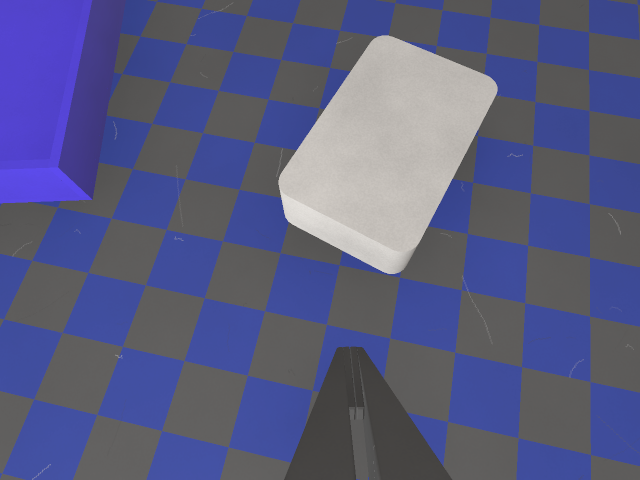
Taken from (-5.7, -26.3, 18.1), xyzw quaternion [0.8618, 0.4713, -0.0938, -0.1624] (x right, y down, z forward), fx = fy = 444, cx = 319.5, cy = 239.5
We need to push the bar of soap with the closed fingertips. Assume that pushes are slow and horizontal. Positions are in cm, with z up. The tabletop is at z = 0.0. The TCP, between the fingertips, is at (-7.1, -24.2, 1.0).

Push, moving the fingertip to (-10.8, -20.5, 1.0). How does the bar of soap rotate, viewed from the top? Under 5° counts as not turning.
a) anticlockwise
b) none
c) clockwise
b

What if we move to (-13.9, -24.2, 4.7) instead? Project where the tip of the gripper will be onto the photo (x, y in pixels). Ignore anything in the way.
(247, 167)
